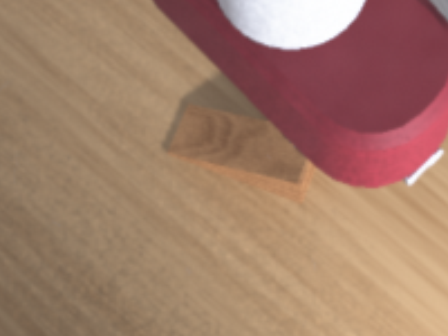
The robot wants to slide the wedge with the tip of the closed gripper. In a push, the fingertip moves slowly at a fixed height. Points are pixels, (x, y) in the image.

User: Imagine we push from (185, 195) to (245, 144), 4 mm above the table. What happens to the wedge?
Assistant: It slides, and turns clockwise by about 30° (seen from above).
